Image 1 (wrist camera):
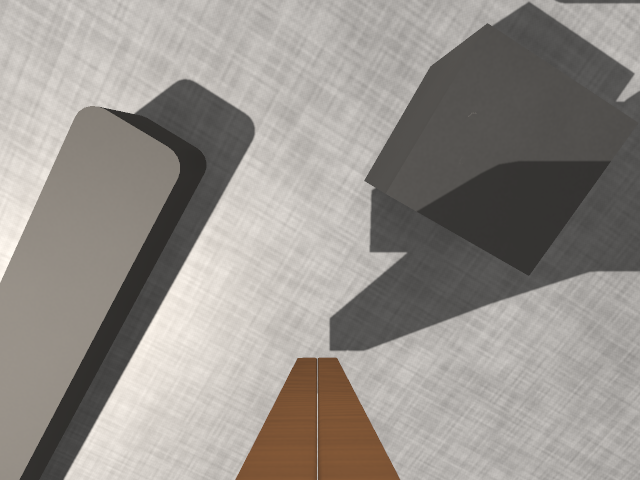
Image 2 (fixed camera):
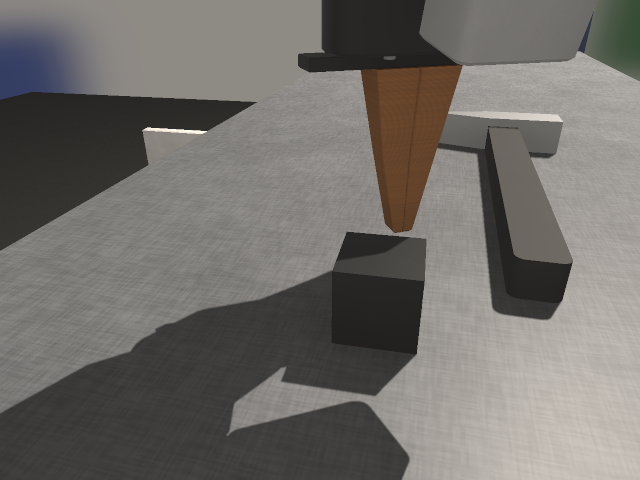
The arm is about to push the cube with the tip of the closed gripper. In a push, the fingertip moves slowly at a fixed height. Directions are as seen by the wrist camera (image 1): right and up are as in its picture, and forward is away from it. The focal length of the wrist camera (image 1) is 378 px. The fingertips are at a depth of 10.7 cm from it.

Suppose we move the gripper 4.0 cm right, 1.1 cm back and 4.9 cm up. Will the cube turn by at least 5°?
Yes

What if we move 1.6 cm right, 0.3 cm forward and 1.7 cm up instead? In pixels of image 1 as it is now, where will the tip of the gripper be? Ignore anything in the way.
(371, 312)
